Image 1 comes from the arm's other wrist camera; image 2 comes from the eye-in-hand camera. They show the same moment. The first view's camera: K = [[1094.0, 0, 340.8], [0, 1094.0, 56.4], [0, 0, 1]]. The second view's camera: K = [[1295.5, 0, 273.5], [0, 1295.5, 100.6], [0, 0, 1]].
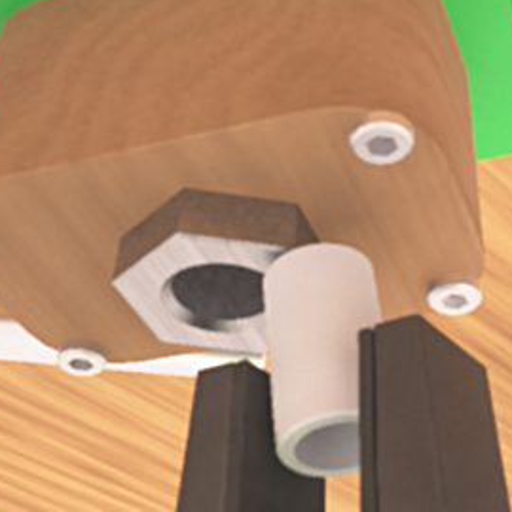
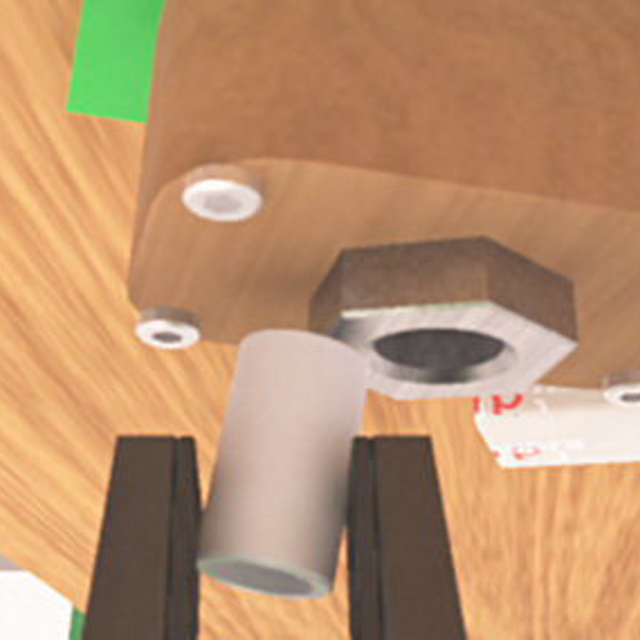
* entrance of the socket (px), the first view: (223, 299)
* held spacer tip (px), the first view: (318, 279)
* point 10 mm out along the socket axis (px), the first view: (215, 374)
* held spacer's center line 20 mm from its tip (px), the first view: (338, 436)
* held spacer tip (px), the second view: (304, 358)
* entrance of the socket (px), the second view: (438, 357)
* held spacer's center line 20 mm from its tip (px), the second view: (264, 566)
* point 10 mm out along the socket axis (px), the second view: (440, 458)
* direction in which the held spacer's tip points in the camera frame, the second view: [0.19, -0.82, 0.54]
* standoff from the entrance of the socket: 1.1 mm
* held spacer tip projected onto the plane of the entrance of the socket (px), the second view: (304, 348)
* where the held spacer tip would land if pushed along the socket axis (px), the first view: (318, 271)
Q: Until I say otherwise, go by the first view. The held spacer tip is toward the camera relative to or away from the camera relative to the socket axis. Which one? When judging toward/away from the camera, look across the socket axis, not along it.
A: toward
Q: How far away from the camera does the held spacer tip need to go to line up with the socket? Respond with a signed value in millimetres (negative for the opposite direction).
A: 7.2
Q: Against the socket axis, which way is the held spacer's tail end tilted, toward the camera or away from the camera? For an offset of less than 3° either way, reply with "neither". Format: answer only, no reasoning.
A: toward
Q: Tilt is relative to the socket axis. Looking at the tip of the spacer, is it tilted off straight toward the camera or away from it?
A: Away
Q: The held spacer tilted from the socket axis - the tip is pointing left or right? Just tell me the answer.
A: left
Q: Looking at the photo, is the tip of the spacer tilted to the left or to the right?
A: To the left.
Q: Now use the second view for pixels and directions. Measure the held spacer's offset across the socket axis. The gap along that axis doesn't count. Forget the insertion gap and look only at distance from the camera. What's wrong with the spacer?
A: Too close to the camera.
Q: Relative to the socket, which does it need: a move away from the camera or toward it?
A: away
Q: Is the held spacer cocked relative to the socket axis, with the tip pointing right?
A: yes
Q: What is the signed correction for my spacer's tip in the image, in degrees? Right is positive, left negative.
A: -8°
